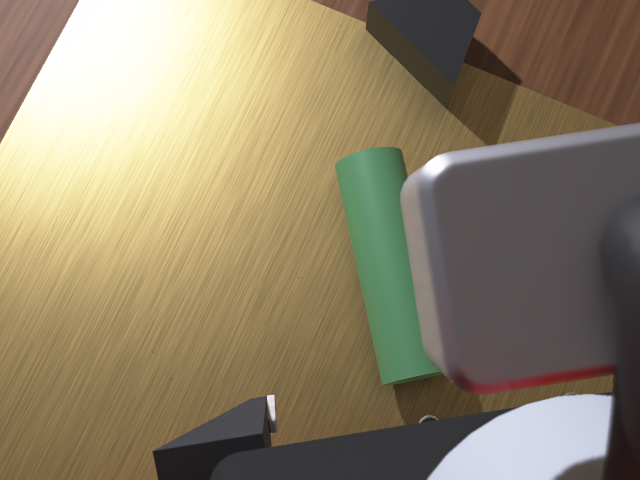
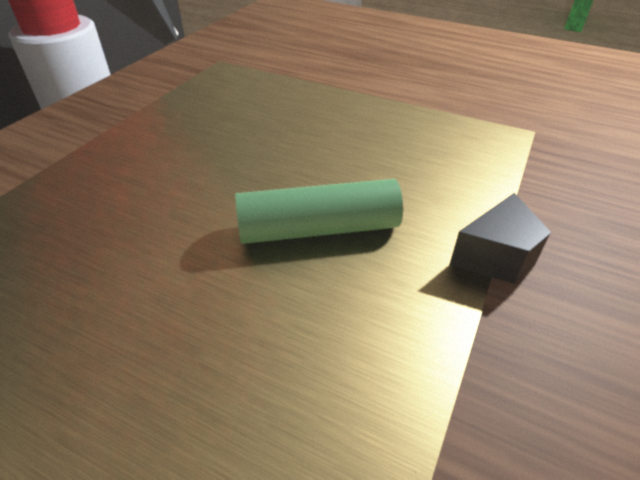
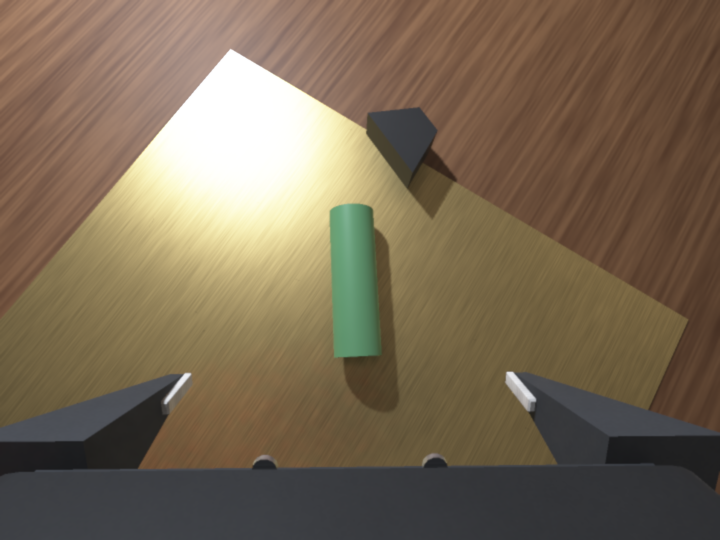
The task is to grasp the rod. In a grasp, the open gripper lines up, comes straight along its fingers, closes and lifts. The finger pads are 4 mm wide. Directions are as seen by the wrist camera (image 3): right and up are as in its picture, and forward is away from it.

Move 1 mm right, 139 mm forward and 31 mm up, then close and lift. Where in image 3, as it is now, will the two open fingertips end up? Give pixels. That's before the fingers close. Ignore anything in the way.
(279, 278) and (433, 278)

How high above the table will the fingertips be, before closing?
17 mm

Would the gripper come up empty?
No

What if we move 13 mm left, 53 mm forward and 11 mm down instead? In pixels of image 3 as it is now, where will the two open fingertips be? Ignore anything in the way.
(213, 370) and (438, 369)

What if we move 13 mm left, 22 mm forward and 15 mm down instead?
(183, 400) and (453, 398)

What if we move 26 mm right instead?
(270, 378) and (581, 377)

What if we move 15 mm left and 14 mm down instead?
(147, 419) and (461, 416)

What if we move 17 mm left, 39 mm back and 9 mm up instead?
(51, 388) and (496, 385)

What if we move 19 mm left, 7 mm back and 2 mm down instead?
(123, 390) and (454, 388)

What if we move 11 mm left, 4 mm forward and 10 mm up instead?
(165, 345) and (469, 344)
